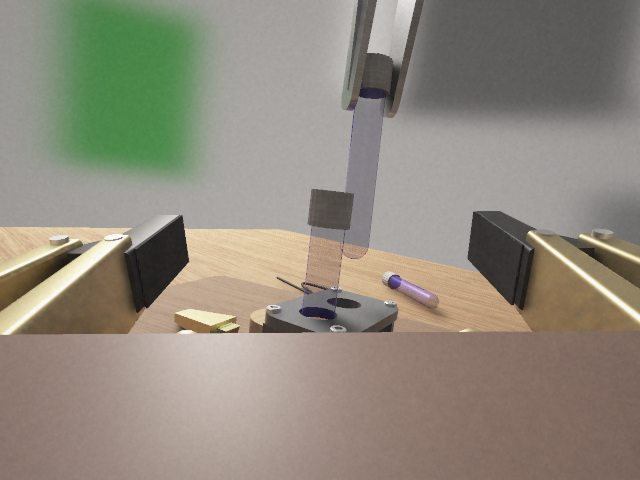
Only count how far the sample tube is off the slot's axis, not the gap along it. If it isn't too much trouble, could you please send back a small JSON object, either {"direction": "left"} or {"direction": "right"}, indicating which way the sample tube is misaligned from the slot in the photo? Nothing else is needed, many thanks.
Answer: {"direction": "right"}
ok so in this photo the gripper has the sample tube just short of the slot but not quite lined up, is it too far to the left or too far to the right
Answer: too far to the right
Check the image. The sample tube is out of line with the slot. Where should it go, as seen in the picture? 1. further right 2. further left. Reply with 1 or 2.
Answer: 2
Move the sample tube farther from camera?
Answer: No
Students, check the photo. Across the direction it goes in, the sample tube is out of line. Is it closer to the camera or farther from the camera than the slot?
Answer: Farther
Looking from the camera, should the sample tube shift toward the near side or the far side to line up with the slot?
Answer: Near side
